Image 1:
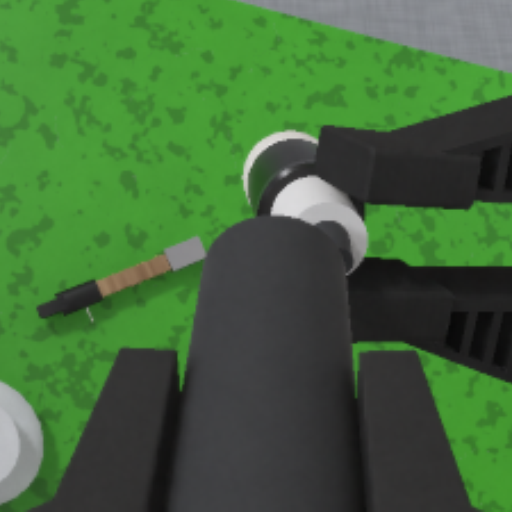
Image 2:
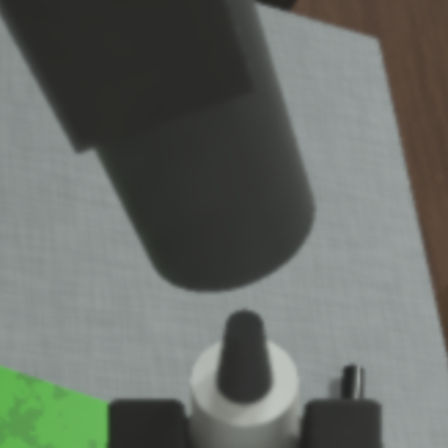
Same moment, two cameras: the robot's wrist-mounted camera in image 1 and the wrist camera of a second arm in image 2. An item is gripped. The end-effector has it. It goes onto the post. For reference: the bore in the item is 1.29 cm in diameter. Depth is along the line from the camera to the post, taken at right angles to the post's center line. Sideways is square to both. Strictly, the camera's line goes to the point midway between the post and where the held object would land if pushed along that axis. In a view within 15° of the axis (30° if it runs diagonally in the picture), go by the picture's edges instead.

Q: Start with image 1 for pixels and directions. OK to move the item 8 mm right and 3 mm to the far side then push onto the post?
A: No. Swing the item's rear end 12° right and 11° to the near side, pivoting on its leading end. Then make that move, and push it straight on.
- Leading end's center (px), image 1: [274, 275]
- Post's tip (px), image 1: [338, 262]
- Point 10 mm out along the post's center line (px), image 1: [354, 288]
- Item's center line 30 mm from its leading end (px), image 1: [266, 454]
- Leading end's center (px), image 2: [230, 227]
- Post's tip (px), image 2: [244, 325]
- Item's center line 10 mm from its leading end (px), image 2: [197, 144]
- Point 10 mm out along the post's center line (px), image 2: [244, 254]
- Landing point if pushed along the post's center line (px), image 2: [231, 257]
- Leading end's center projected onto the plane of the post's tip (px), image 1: [270, 264]
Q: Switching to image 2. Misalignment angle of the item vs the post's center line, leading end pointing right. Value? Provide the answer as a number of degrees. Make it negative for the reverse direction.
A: 16
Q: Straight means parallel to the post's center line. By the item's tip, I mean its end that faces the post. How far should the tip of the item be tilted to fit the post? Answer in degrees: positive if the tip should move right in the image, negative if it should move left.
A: -16°
